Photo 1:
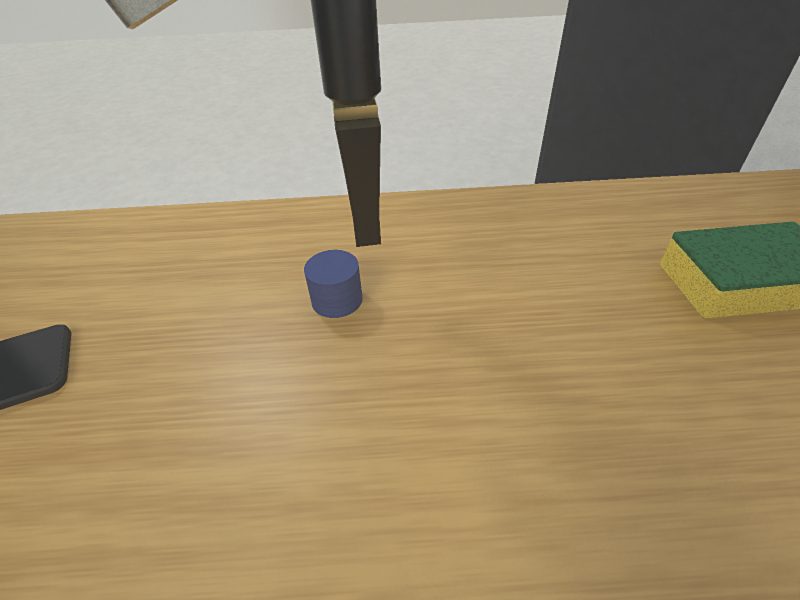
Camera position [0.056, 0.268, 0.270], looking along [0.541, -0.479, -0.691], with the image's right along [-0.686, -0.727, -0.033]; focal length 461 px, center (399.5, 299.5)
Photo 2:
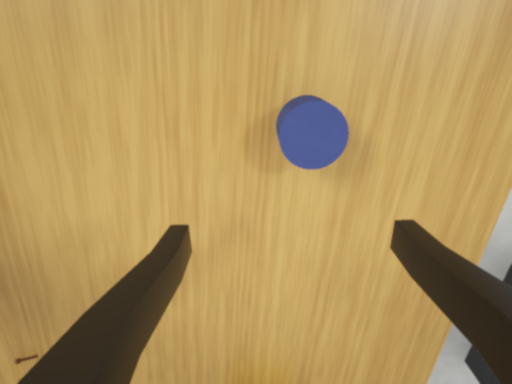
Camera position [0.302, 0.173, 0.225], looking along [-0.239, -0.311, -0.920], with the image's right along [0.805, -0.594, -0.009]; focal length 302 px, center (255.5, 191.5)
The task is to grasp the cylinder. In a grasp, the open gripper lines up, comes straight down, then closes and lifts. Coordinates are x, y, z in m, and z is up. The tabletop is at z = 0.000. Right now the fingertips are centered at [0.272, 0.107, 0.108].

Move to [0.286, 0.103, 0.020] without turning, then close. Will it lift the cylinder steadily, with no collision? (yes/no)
no

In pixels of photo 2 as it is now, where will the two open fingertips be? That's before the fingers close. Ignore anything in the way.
[235, 166] and [362, 163]

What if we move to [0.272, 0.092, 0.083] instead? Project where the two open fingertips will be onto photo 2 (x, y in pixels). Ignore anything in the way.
[218, 233] and [385, 229]

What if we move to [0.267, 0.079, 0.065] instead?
[229, 235] and [377, 232]
